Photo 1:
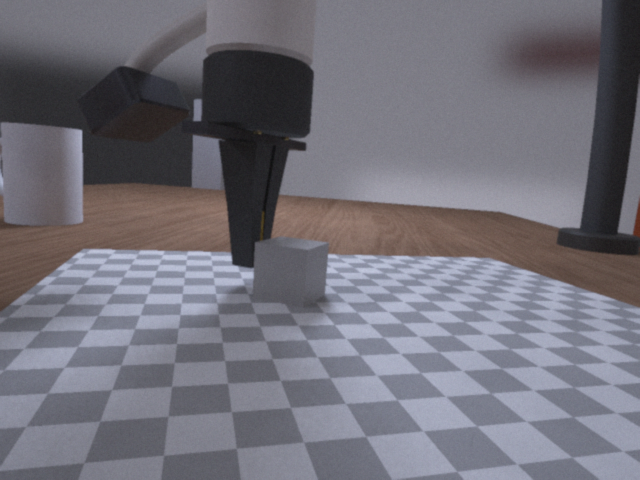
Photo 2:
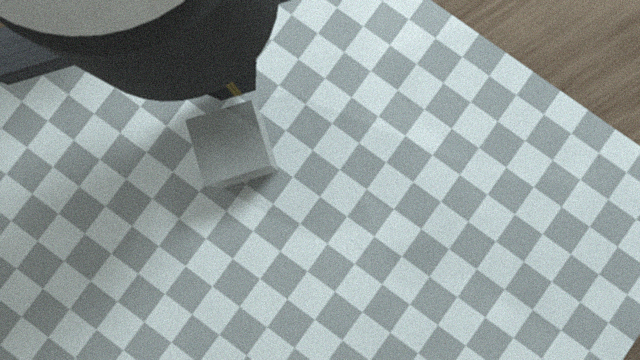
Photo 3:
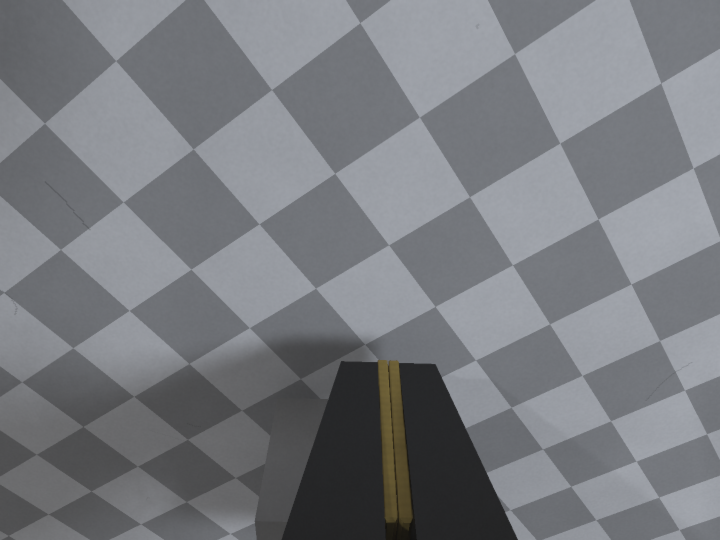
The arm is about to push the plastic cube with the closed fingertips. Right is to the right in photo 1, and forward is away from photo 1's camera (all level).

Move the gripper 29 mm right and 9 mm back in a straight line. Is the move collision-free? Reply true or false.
false
